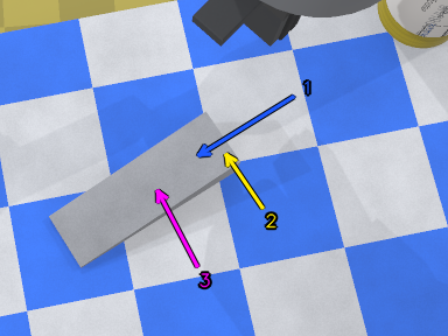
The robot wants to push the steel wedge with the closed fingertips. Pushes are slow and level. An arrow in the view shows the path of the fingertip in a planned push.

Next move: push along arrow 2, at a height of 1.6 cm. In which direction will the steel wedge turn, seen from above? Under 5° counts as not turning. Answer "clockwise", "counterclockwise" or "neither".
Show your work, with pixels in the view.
The push goes from (262, 207) to (226, 155).
In the view, it goes mostly up.
The center of mass is at (162, 179). Projected to the push's height, it's at (163, 175).
The push's line passes right of the center of mass.
Pushing up, right of the center of mass, turns it counterclockwise.
Answer: counterclockwise
